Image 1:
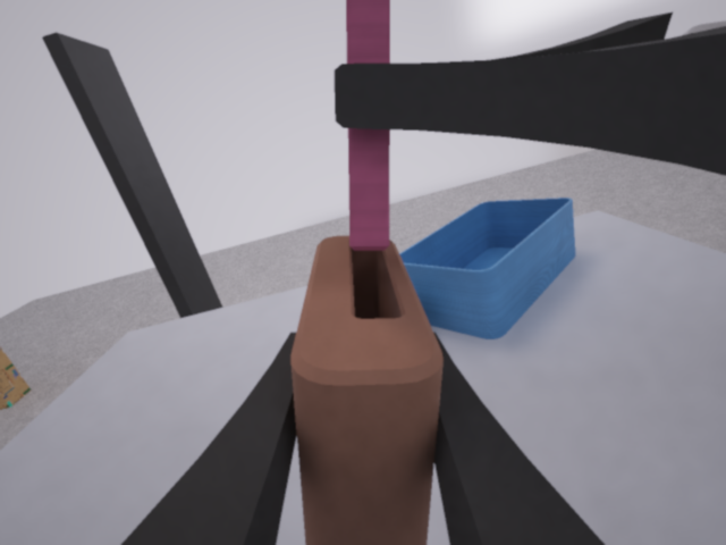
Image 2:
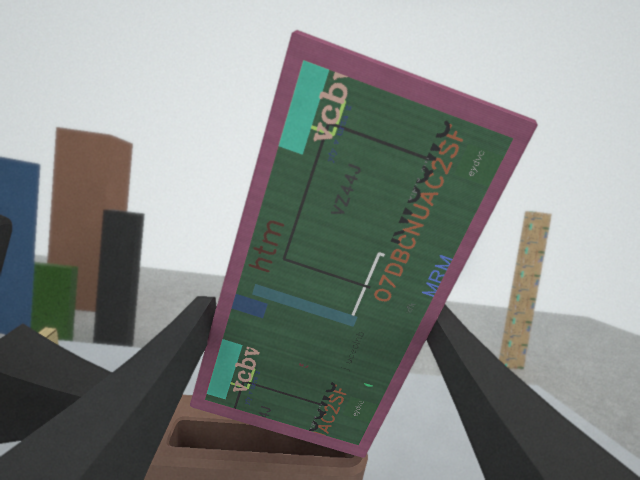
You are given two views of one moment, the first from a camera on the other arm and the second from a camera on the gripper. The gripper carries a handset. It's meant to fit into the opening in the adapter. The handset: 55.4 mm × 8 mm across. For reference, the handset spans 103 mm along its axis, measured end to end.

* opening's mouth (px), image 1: (370, 267)
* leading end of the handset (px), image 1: (372, 238)
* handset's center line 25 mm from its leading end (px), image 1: (371, 141)
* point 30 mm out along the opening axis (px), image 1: (370, 148)
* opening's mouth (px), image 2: (264, 436)
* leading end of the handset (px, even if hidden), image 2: (280, 423)
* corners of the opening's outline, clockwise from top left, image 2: (178, 417), (350, 430), (354, 456), (166, 444)
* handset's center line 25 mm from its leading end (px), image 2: (305, 360)
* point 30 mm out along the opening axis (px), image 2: (273, 359)
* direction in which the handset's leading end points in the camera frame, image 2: [-0.32, 0.90, 0.30]
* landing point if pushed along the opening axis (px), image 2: (277, 439)
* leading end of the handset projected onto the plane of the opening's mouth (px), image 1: (371, 261)
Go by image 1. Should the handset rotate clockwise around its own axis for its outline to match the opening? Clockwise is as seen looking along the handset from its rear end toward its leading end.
no
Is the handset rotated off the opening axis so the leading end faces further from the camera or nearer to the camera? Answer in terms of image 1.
nearer
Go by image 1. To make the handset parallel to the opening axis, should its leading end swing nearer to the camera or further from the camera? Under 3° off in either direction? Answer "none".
further
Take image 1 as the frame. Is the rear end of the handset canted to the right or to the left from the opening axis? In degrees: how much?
1° left
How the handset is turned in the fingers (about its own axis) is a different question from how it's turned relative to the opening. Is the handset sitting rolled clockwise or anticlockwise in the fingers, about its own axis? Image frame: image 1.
clockwise
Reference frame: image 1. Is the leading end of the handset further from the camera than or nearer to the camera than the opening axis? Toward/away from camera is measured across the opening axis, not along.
further
